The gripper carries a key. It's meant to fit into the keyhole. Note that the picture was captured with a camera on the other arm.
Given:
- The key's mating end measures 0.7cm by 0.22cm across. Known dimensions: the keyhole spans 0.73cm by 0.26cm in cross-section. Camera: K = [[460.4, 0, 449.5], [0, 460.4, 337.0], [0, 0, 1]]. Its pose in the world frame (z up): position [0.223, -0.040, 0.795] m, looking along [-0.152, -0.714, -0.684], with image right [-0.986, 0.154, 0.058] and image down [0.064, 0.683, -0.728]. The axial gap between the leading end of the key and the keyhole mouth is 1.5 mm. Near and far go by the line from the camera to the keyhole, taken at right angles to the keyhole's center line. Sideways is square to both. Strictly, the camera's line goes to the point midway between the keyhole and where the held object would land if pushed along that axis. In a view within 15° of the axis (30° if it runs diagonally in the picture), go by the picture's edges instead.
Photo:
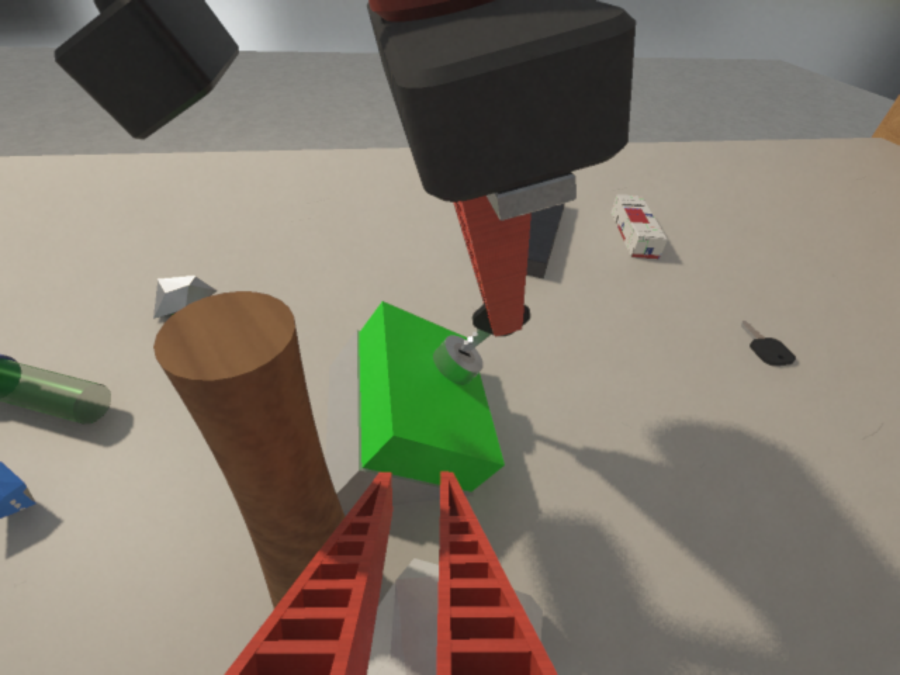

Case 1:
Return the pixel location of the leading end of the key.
[462, 348]
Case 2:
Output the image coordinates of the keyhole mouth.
[464, 353]
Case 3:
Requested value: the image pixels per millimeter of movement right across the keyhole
2.0
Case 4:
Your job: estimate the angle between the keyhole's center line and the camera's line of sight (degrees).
60.1
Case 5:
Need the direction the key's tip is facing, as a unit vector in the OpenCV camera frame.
[-0.56, 0.49, 0.66]
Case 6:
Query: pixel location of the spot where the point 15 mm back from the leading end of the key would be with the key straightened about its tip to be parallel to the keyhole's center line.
[481, 328]
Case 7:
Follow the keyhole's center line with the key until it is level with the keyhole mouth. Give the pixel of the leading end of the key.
[460, 350]
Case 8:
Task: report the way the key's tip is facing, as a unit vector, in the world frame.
[0.48, -0.22, -0.85]
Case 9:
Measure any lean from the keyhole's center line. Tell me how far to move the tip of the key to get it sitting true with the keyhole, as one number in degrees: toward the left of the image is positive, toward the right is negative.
-5.7°
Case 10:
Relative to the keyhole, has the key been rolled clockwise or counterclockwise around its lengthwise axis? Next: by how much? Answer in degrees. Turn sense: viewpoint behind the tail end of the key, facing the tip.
Hard to tell from this view: somewhere between 18.0 deg clockwise and 28.0 deg counterclockwise. A closer look or another angle would help.
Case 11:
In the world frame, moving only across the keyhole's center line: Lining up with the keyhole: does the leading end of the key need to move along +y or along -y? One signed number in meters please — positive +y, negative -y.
0.0008
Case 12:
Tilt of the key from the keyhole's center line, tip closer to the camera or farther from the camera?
farther
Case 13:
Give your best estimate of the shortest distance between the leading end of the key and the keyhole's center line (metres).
0.0022
